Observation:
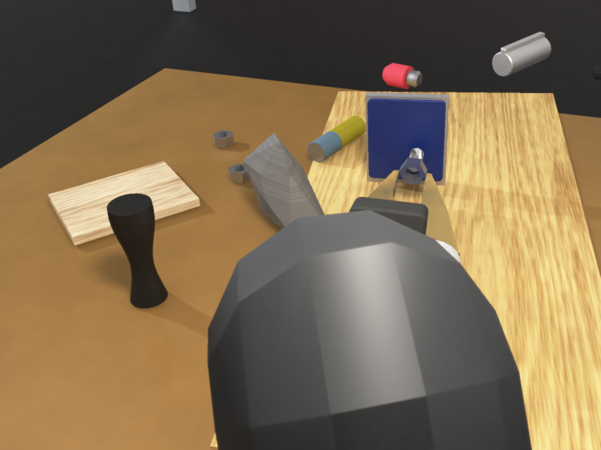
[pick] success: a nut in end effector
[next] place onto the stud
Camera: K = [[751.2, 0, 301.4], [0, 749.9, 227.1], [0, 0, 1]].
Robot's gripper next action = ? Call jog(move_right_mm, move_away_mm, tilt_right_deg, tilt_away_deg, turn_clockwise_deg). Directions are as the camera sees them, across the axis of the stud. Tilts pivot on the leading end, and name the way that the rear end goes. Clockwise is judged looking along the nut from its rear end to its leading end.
jog(-0.1, 0.0, 2, 0, 0)
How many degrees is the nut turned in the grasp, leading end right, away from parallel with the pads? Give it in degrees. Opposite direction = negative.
2
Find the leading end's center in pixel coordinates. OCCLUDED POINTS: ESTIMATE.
[413, 168]
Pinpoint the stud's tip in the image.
[414, 165]
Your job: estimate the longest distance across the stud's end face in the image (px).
14
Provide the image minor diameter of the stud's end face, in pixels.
12
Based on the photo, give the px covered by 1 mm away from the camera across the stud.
1.1
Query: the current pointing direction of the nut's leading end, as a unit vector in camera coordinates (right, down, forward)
[0.25, -0.53, 0.81]
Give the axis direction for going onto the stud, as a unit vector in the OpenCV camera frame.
[0.22, -0.53, 0.82]
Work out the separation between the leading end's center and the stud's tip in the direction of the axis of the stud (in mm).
4.1
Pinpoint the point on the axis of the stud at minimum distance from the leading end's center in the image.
[413, 168]
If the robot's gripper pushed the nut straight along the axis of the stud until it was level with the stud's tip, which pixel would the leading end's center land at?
[414, 165]
